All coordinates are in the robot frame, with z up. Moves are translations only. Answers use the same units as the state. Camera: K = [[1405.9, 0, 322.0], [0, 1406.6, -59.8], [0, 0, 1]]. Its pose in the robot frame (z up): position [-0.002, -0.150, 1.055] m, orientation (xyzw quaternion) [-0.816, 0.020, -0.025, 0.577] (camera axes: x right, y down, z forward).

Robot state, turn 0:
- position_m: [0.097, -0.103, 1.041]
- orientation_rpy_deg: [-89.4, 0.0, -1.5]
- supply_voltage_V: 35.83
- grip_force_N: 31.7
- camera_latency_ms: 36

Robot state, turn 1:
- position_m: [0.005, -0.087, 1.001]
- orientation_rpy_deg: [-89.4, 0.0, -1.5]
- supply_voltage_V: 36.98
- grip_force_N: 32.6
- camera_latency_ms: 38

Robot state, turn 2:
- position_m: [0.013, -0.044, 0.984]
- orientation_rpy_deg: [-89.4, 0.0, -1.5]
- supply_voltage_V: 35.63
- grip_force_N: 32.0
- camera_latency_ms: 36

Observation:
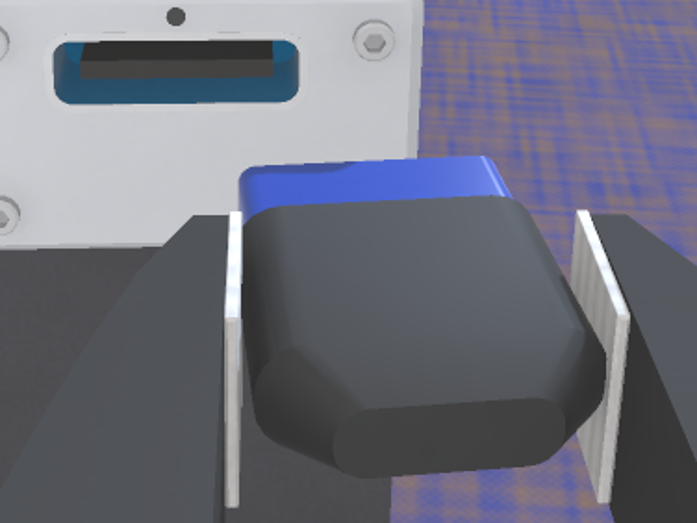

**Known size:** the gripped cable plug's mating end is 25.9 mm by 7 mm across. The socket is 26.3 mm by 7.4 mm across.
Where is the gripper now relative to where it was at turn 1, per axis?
[0.008, 0.043, -0.017]

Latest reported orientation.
[-89.4, 0.0, -1.5]

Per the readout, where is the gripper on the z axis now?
0.984
